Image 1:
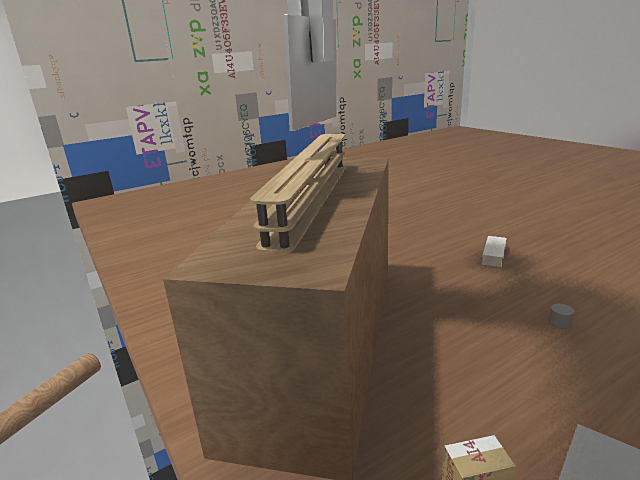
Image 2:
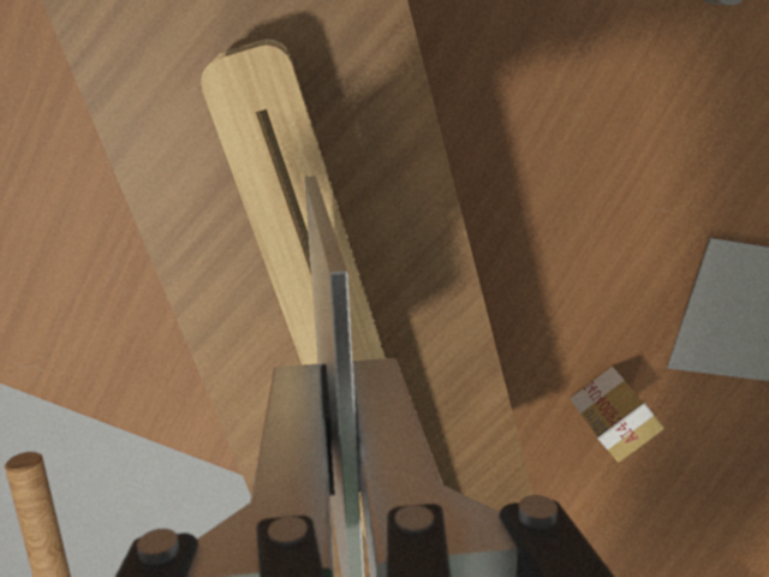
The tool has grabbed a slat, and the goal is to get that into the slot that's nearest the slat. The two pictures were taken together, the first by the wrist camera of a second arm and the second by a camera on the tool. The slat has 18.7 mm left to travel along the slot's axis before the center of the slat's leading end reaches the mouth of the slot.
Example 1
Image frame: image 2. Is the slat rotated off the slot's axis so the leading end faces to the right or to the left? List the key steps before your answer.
Leading end at (319, 321)
50 mm back along its center line: (340, 430)
If it were straight, that would be at (332, 435)
The difference has a component of 8.7 px to the right
At about 5.92 px/mm, that's 8.7 / 5.92 = 1.5 mm
Its rear end leans asin(1.5 / 50) = 2° that way, so its leading end points to the left
Final answer: Left
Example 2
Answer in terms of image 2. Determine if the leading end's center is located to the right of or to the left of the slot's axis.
Right
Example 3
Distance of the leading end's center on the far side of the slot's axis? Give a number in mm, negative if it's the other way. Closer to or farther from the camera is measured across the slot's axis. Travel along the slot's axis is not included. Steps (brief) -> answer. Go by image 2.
Image 2: leading end at (319, 321), slot at (306, 244)
Image 1: leading end at (315, 123), slot at (322, 146)
Let g be the gap along the axis, d the offset away from image 2's camera, and s the offset to the right in image 2
s ≈ 1.3 mm
In image 2 it looks 17.7 mm out along the axis: 0.3 g + 0.95 d - 0.01 s = 17.7
In image 1 it looks 15.9 mm out along the axis: 0.98 g - 0.18 d - 0.09 s = 15.9
Solving: g = 18.7 mm, d = 12.7 mm
Final answer: +12.7
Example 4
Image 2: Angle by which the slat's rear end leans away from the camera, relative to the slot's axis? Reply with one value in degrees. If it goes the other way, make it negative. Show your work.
If it were straight, the slat would be seen about 23° from end-on
It's seen about 22° from end-on
Its rear end leans 23 - 22 = 1° nearer to the camera, so its leading end points further from the camera
Final answer: -1
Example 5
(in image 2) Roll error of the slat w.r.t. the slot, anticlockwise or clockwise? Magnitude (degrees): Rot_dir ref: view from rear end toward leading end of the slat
14° clockwise
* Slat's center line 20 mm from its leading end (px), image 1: (314, 93)
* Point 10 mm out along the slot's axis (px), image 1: (321, 132)
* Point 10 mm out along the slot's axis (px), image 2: (307, 257)
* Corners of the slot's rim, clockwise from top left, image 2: (255, 112), (266, 109), (351, 360), (341, 363)
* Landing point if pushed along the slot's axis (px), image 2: (316, 292)
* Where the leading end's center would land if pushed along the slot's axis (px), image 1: (316, 149)
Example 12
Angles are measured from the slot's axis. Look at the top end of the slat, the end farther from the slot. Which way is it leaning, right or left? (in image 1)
Right
